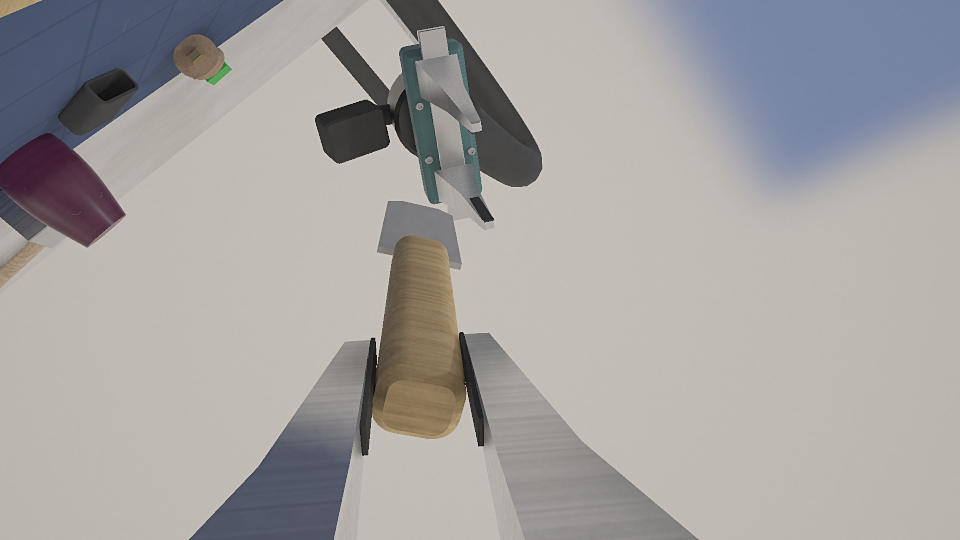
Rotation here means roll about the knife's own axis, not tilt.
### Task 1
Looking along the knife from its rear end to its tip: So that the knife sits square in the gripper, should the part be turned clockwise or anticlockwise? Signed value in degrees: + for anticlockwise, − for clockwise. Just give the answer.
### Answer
+15

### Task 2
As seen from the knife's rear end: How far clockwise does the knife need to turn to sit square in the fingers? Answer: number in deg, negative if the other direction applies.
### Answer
-15
